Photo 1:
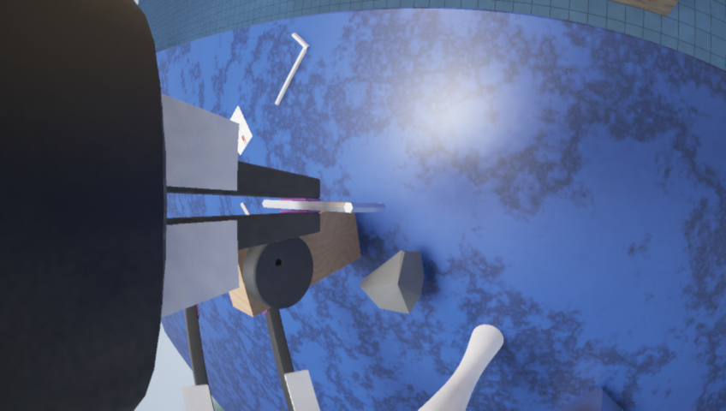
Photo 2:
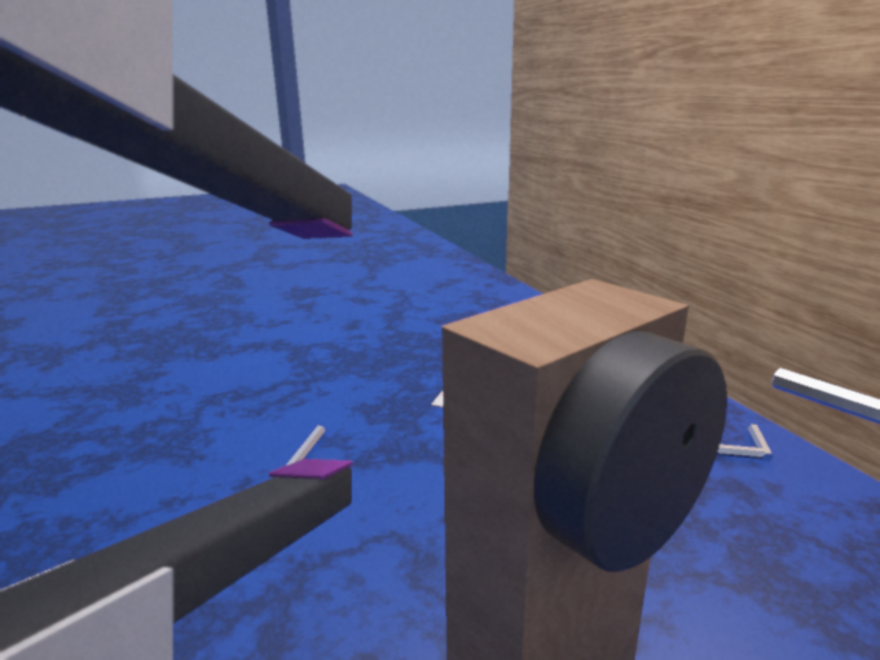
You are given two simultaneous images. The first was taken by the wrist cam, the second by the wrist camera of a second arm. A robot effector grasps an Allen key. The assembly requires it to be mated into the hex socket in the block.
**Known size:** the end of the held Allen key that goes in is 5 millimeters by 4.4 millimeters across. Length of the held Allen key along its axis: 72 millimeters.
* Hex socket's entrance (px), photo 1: [278, 262]
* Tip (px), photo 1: [265, 203]
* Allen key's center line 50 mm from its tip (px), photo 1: [322, 206]
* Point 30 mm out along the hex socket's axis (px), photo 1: [310, 270]
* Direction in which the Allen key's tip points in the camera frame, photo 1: [-0.79, -0.03, 0.61]
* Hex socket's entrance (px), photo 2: [689, 435]
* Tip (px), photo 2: [775, 378]
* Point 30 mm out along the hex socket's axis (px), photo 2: [842, 501]
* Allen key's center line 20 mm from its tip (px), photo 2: [865, 407]
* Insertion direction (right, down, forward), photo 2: [-0.63, -0.30, 0.72]
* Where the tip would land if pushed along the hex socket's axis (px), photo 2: [775, 377]
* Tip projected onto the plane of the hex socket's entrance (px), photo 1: [265, 203]
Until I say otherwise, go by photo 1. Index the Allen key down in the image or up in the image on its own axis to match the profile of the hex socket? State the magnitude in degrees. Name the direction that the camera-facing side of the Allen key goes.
Can't tell exactly from this view: somewhere between 9.0° down and 39.0° down. A closer look or another angle would help.
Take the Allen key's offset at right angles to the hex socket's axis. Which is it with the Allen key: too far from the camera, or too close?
Too close to the camera, 16.6 mm.
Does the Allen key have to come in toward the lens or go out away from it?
out
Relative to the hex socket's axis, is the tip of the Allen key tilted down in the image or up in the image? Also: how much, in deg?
Up, 0.9°
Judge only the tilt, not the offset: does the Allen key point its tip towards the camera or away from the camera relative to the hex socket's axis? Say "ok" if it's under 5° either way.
ok
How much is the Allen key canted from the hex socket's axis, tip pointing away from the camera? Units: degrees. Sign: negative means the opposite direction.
-0.3
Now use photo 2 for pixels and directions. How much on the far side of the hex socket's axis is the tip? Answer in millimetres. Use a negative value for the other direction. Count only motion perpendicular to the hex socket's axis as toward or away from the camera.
34.0
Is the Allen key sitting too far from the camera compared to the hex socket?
Yes
